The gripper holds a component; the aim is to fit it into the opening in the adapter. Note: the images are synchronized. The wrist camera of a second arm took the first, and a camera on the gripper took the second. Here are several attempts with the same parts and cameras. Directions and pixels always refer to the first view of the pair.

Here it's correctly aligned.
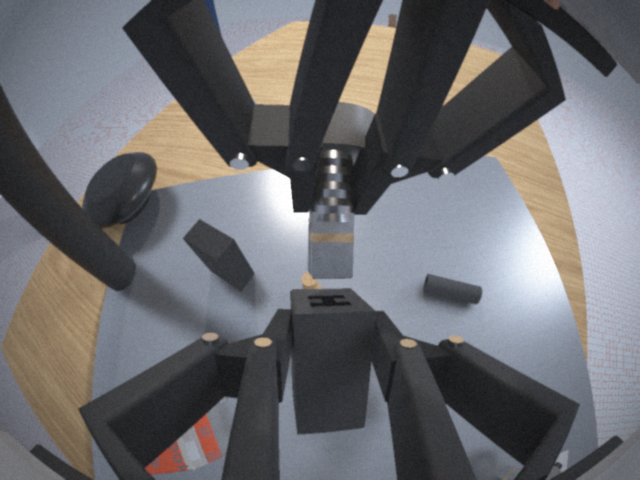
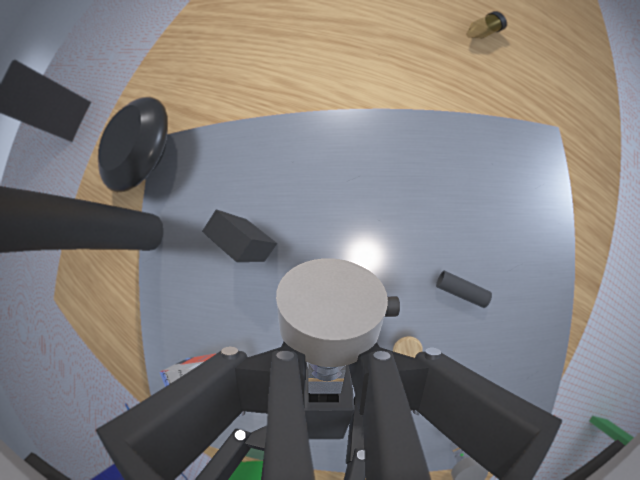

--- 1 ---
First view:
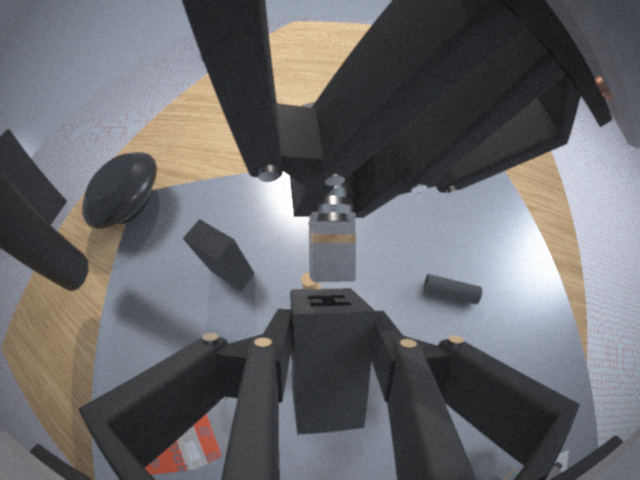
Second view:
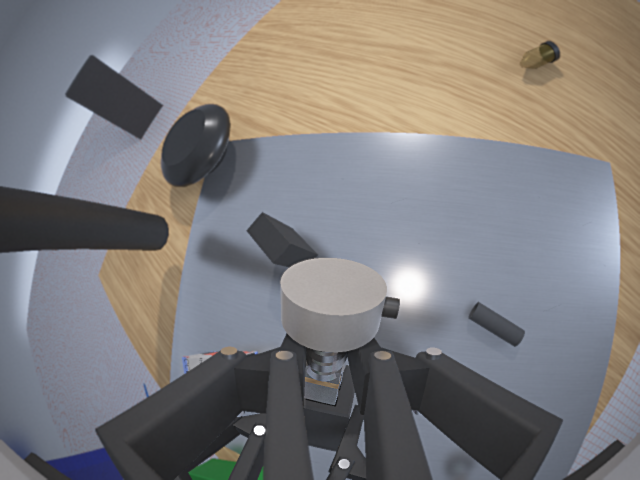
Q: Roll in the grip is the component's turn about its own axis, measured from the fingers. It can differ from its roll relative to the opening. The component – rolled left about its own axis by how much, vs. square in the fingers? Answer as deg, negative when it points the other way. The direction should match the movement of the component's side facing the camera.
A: 15
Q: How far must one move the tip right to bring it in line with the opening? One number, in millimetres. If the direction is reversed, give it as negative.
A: -1
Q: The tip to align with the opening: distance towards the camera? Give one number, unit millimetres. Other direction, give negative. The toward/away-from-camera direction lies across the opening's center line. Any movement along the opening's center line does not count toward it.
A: -5
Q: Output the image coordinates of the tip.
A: [331, 279]
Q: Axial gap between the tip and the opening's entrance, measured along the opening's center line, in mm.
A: 9 mm

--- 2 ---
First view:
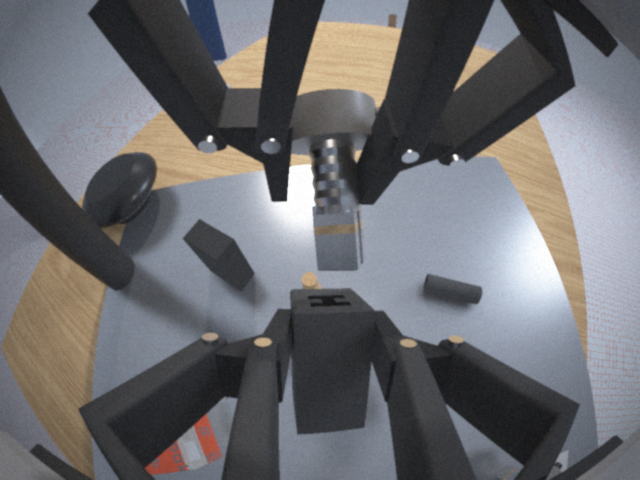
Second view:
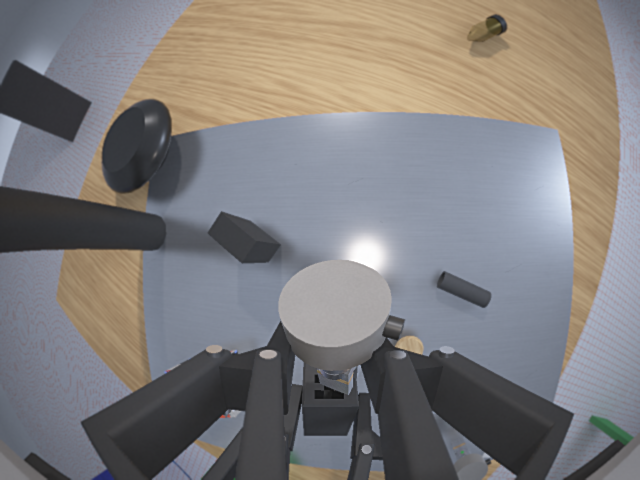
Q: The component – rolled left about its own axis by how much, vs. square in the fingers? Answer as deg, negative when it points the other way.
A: 27
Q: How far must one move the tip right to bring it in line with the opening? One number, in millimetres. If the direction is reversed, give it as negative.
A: -5
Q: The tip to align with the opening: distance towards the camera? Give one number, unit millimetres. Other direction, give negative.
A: -1
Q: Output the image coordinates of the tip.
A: [342, 266]
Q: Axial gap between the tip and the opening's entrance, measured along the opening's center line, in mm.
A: 13 mm

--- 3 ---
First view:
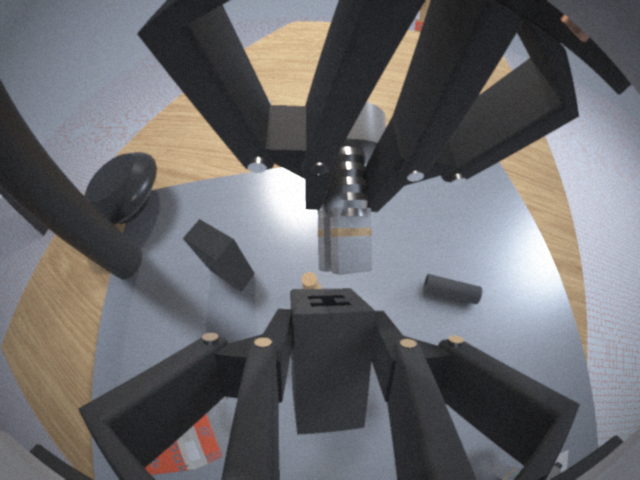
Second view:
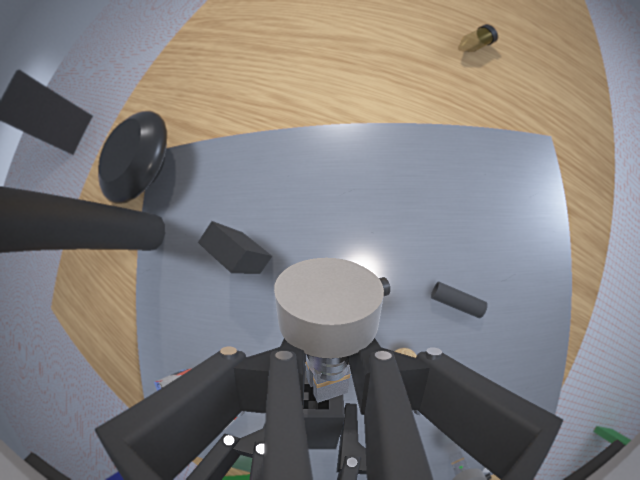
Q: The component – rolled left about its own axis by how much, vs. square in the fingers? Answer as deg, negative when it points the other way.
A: -20
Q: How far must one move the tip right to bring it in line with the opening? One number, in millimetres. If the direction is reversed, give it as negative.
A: -6
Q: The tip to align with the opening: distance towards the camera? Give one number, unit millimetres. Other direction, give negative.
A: 1
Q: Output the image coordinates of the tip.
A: [344, 270]
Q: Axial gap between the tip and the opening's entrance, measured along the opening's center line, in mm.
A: 11 mm

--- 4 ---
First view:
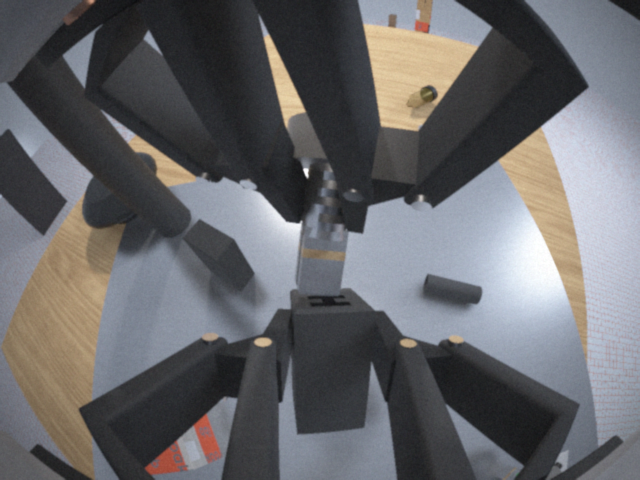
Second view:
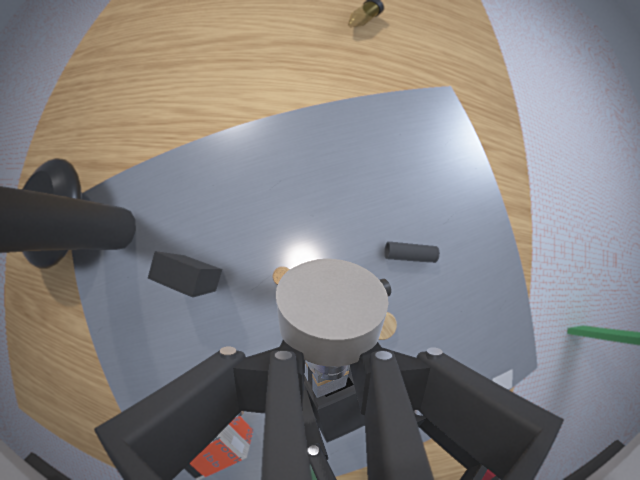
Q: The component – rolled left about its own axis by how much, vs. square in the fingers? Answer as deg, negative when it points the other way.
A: -25
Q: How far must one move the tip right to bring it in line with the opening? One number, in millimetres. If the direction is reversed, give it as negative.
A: 5
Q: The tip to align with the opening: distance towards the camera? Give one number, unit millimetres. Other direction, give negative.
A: -2
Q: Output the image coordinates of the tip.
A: [315, 288]
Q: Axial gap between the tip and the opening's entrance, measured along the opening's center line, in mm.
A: 5 mm
